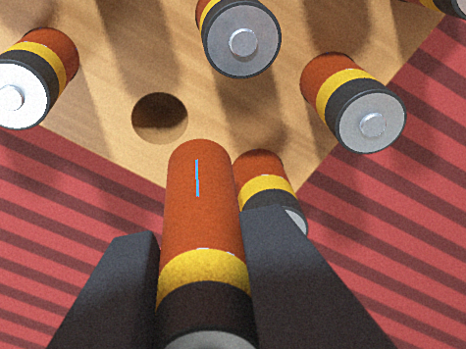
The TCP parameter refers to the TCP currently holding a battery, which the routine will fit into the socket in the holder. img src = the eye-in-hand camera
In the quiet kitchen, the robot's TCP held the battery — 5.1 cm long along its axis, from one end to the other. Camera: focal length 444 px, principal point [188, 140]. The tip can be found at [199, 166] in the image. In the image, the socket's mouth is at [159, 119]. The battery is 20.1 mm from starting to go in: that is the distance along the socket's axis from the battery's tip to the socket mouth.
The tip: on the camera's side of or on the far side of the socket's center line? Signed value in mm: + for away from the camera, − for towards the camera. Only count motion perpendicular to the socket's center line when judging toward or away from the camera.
3.1
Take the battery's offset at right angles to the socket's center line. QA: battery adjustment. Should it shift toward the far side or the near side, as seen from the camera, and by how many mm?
Near side, 3.1 mm
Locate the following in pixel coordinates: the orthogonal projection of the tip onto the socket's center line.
[157, 155]
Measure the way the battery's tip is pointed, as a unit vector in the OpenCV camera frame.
[0.00, -0.44, 0.90]
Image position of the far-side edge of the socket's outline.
[160, 144]
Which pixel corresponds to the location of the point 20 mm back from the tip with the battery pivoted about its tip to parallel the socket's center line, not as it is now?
[205, 219]
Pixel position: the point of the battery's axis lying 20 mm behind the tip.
[202, 220]
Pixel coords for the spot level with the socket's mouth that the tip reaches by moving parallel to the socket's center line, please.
[195, 129]
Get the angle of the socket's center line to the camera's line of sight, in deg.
23.3
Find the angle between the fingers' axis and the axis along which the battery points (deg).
0.0
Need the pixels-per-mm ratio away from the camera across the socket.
3.5
